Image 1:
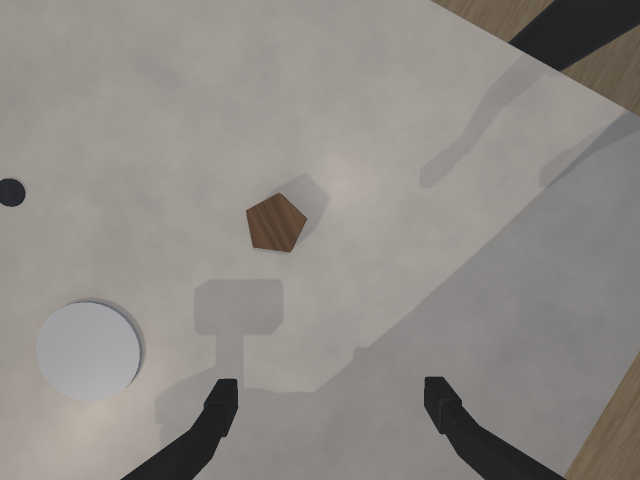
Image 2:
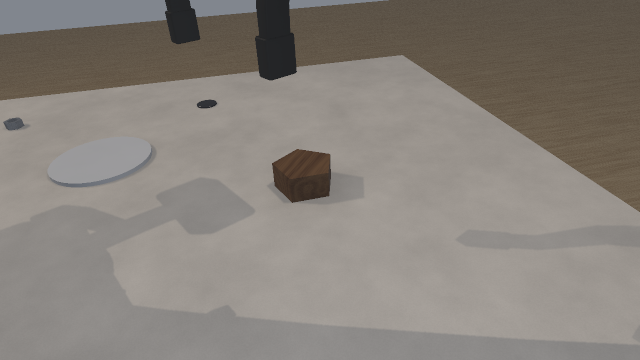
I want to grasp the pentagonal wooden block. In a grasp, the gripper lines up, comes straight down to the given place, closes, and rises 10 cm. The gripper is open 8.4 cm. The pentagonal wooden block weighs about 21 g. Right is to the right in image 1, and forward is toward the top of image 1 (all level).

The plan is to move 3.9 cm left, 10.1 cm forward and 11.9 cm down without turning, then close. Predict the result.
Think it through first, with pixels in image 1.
Open fingertips: [226, 191] and [327, 191]
Their height above the table: 1.2 cm
Way in: clear.
The fingers overlap it by 0.9 cm from their tips.
They meet a corner or a slope.
That's too steep for friction to hold.
Answer: It slips out as the fingers close.
